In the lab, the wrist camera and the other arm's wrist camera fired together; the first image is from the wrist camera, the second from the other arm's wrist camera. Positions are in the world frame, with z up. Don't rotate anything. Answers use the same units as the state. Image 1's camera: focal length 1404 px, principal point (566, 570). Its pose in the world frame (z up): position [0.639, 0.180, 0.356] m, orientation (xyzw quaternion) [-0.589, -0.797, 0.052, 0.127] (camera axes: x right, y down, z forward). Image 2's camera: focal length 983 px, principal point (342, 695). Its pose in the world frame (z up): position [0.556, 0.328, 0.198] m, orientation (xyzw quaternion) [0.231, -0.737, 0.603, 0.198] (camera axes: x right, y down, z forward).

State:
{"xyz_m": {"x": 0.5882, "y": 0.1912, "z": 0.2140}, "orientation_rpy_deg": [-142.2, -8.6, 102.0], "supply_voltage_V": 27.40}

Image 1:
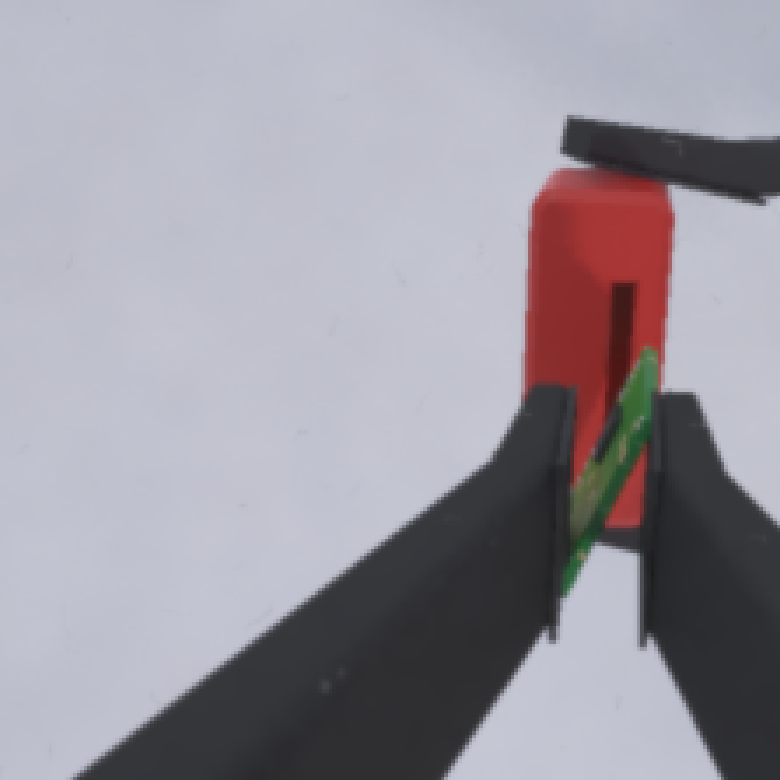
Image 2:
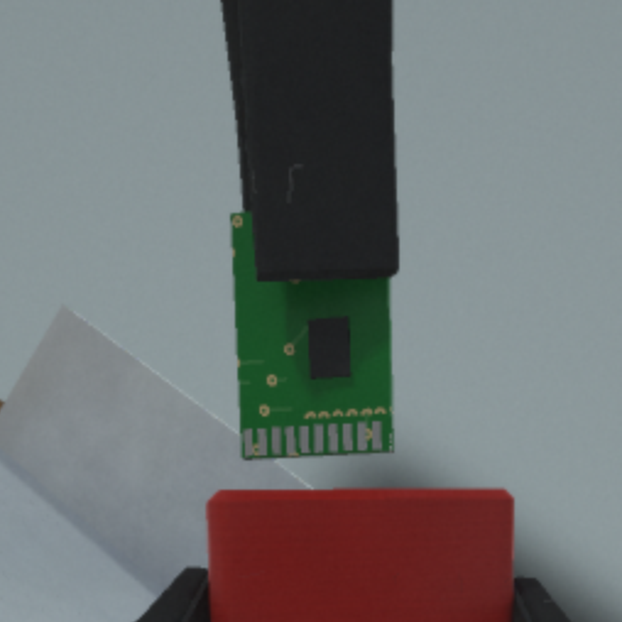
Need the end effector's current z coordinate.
0.2140 m

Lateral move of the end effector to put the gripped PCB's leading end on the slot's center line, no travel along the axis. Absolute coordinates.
{"x": 0.5841, "y": 0.1902, "z": 0.2170}
